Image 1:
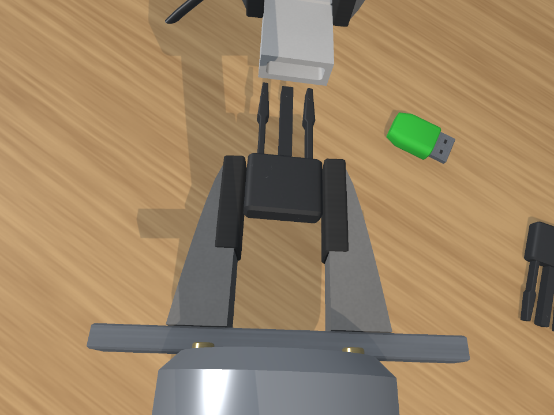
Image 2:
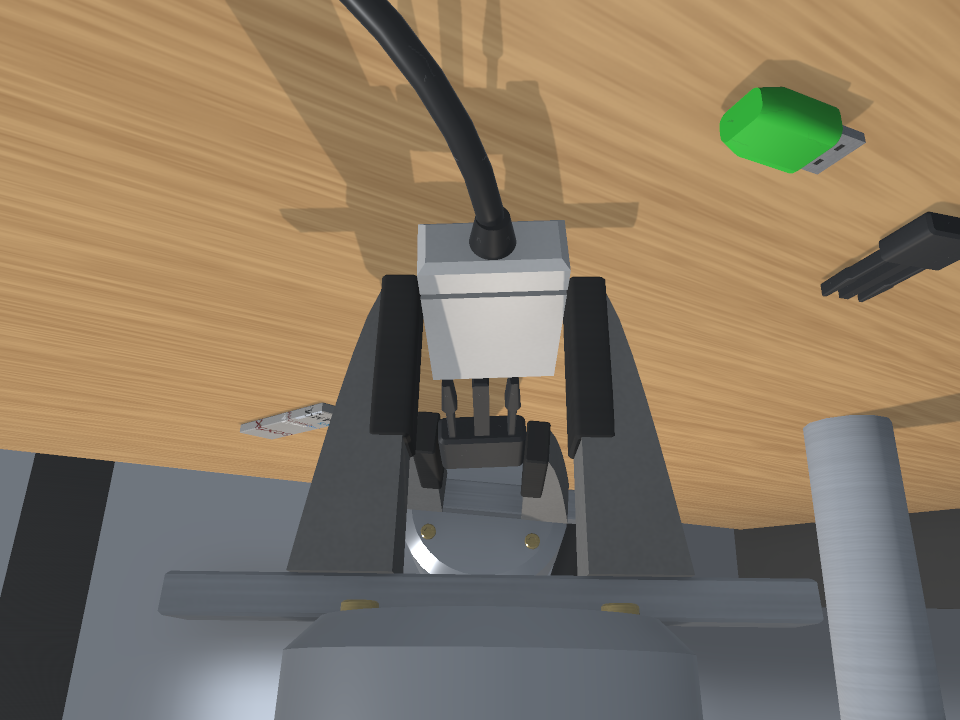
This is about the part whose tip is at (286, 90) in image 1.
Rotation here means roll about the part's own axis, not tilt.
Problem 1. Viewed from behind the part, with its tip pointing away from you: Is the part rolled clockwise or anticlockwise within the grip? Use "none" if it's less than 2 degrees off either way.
Clockwise

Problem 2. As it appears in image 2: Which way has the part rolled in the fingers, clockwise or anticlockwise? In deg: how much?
Anticlockwise, 7.7 degrees

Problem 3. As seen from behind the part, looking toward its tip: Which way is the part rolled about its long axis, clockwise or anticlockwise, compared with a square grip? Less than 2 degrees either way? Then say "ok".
Clockwise
